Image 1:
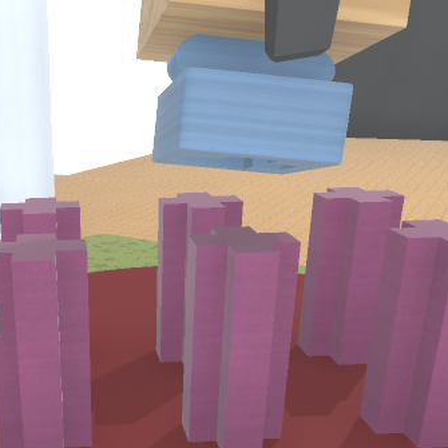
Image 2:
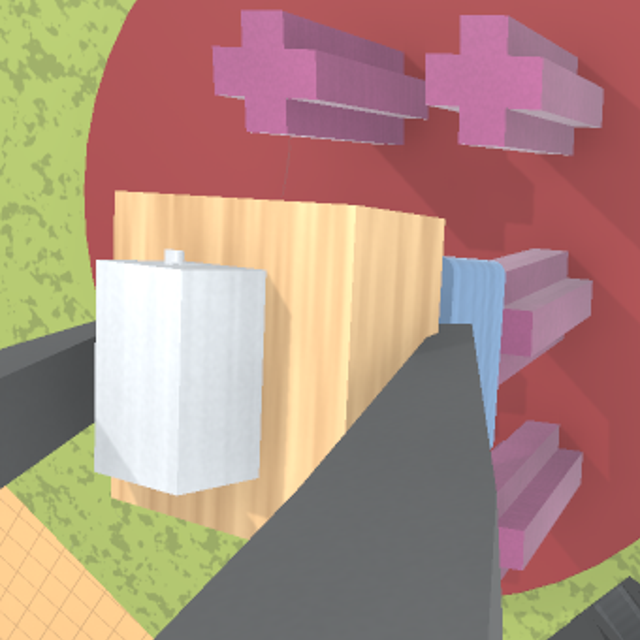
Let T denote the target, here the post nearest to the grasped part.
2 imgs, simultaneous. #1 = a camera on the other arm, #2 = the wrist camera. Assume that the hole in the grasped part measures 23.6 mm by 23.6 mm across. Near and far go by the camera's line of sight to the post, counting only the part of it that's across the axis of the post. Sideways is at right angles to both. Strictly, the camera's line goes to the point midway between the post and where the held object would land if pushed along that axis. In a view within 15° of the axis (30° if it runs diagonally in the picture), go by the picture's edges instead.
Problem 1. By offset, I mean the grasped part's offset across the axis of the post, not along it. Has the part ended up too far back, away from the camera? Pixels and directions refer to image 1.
Yes

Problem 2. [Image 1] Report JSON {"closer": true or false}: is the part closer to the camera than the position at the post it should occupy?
{"closer": false}

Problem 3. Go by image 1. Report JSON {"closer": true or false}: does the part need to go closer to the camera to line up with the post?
{"closer": true}

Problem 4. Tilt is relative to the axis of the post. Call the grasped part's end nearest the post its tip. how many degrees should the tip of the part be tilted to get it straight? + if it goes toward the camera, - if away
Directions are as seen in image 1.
-13.7°

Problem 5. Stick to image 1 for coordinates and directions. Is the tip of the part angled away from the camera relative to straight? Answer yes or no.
no

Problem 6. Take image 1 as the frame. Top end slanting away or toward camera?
away

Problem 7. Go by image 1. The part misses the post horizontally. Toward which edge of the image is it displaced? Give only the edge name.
left

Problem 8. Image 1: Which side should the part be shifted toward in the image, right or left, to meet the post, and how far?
Right, 2.3 mm

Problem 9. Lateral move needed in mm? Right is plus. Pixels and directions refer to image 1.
2.3 mm

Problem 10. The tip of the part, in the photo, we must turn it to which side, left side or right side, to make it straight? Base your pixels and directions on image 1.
right

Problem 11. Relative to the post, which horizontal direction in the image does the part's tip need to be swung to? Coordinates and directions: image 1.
Right
